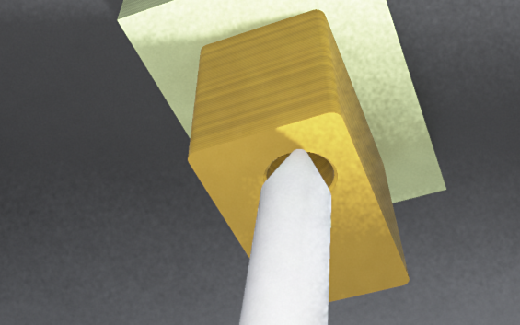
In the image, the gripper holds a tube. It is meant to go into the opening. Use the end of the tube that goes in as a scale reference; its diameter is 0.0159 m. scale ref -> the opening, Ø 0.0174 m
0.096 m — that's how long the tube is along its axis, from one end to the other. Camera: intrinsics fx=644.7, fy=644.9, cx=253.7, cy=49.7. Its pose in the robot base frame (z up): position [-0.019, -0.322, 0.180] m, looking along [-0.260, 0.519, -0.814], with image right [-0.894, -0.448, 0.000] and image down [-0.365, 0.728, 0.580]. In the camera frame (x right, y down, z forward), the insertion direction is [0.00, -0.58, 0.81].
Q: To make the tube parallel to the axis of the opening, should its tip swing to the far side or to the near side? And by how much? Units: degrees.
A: Near side, 5°

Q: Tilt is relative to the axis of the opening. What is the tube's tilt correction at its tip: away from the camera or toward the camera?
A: The tip needs 5° toward the camera.

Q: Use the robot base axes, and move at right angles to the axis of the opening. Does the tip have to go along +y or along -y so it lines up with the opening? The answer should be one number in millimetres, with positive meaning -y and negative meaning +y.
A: -8.7

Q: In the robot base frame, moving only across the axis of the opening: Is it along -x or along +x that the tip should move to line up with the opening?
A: -x

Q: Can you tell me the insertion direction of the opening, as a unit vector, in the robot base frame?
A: [0.00, 0.00, -1.00]

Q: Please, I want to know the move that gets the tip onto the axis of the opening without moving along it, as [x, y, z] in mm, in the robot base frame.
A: [-5.2, 8.7, 0.0]

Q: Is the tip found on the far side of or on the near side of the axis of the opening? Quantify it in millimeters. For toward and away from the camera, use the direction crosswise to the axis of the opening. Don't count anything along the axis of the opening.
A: Near side, 10.2 mm

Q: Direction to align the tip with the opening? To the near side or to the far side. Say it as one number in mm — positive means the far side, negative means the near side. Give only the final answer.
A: 10.2

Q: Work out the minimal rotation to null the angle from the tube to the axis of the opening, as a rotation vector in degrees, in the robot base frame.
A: [0, -8, 0]

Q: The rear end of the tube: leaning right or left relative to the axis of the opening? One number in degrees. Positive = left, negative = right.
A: 7

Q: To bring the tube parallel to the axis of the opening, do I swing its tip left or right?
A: Left
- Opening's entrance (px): [300, 178]
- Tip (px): [299, 155]
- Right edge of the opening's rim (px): [334, 176]
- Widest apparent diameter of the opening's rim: 68 px
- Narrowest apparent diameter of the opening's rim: 47 px
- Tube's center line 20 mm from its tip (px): [293, 215]
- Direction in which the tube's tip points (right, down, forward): [0.12, -0.52, 0.85]
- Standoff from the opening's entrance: 2.0 mm
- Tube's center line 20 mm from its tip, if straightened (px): [305, 220]
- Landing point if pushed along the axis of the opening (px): [299, 149]
